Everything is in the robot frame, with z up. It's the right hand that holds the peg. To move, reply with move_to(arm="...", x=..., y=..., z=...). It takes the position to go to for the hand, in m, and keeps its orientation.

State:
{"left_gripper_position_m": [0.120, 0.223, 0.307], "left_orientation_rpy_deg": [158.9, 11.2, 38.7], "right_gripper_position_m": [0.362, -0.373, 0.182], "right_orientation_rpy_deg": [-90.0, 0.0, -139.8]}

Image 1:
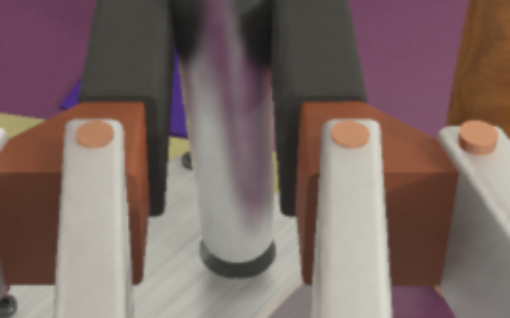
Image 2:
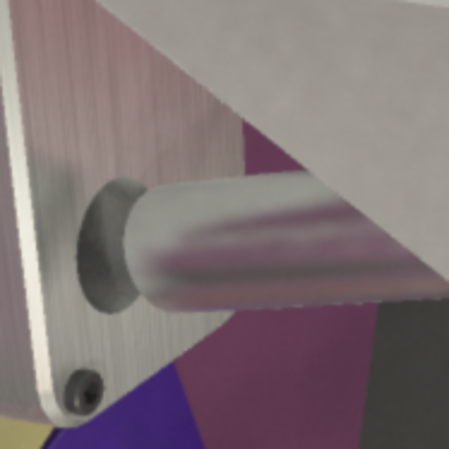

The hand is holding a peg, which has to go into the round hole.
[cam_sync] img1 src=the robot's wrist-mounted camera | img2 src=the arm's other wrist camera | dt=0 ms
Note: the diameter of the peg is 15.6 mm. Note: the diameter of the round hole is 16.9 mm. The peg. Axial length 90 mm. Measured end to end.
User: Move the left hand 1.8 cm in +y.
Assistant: move_to(arm="left", x=0.120, y=0.241, z=0.307)
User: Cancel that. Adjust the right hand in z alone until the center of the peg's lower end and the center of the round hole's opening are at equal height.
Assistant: move_to(arm="right", x=0.362, y=-0.373, z=0.174)
